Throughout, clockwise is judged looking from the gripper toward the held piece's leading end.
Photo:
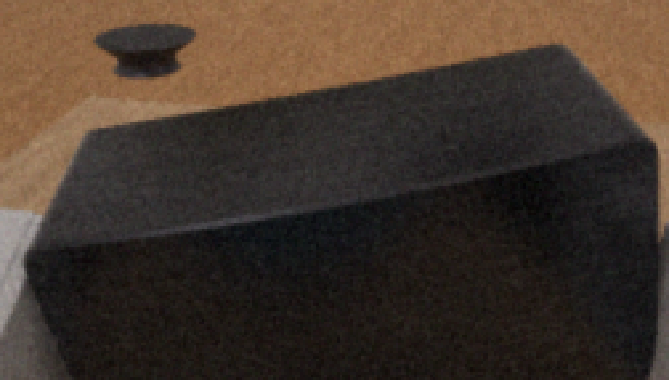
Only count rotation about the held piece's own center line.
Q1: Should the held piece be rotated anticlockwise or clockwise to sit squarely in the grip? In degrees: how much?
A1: clockwise, 10°
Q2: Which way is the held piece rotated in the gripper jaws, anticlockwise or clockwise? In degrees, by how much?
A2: anticlockwise, 10°
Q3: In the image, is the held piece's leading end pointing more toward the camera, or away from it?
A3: away
